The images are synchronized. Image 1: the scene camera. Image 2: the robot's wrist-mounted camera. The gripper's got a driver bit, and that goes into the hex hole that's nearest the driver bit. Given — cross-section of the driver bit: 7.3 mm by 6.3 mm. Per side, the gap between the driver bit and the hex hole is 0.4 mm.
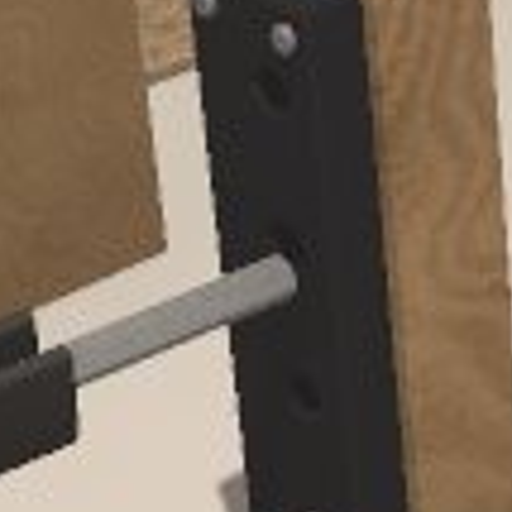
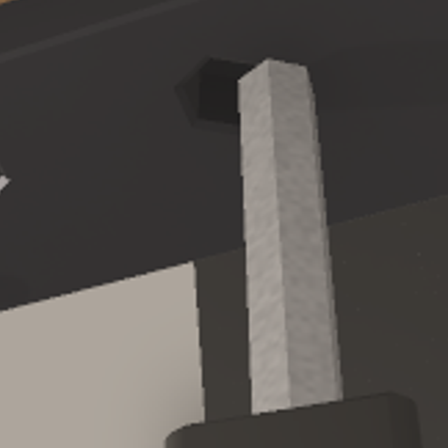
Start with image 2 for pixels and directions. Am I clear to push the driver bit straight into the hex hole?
Not yet. Swing the driver bit's tail end 2.2 degrees left and 6.4 degrees towards the camera, pivoting on its leading end. Roll it 6.1 degrees counterclockwise, as seen from its tail end. Shift the driver bit 4.7 mm left and 1.7 mm away from the camera. Then push it straight in.
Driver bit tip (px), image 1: (286, 274)
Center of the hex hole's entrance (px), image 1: (286, 245)
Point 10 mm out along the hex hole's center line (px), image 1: (236, 271)
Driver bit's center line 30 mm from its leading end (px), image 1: (121, 344)
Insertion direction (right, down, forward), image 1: [0.70, -0.36, 0.62]
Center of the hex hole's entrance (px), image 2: (225, 96)
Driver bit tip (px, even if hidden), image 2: (276, 85)
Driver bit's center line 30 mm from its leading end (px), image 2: (293, 337)
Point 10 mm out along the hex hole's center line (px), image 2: (223, 161)
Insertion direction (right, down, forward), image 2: [0.04, -0.65, 0.75]
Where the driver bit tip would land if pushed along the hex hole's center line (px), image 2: (276, 81)
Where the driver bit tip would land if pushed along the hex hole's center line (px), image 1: (289, 273)
